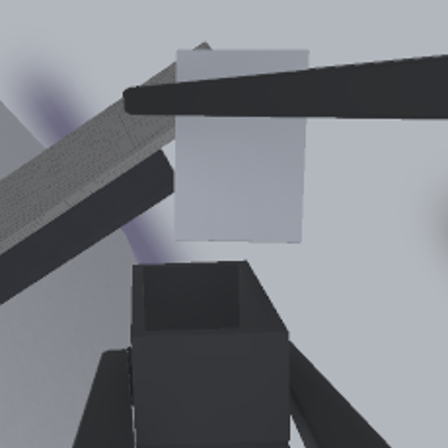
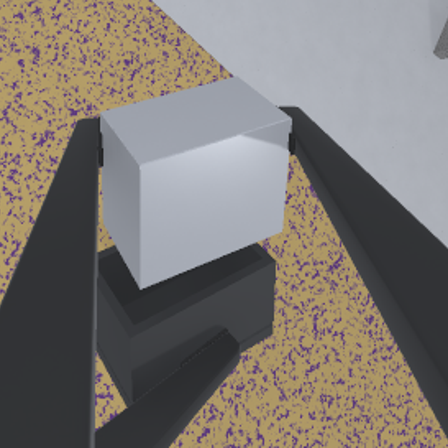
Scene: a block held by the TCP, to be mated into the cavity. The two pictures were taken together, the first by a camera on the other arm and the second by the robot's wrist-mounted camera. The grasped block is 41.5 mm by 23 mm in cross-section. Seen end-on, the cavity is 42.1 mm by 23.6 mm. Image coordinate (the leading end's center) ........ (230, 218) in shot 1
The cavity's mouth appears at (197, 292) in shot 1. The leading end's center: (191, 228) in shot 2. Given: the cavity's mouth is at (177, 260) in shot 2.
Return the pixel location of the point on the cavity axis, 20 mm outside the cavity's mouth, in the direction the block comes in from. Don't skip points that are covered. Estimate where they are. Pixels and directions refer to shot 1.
(195, 202)
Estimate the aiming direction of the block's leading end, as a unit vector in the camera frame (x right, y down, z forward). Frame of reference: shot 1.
[0.00, 0.99, 0.15]
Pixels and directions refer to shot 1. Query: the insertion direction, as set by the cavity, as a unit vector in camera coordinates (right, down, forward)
[0.05, 0.99, 0.15]
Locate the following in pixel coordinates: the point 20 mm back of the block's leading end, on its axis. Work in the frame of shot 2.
(193, 164)
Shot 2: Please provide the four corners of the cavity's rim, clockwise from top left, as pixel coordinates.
(93, 262), (212, 208), (262, 258), (134, 325)
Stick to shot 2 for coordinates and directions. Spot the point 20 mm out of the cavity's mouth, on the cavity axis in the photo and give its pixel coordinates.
(177, 200)
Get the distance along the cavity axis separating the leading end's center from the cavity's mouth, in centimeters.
1.63
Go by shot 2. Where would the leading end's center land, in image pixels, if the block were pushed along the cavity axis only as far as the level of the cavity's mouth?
(191, 278)
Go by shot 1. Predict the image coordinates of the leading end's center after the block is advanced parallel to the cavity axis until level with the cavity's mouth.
(231, 291)
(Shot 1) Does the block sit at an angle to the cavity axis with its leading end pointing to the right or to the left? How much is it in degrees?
3 degrees left
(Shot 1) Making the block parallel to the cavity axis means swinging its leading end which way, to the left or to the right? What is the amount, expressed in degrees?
3 degrees right
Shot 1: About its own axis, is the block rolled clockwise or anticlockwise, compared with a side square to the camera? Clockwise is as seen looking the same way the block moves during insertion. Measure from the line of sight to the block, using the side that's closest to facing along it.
anticlockwise
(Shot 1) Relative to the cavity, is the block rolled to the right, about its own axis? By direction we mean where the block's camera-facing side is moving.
no
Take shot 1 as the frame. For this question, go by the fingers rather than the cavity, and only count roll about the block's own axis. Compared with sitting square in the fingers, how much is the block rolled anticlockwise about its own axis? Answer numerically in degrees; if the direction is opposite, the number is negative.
22
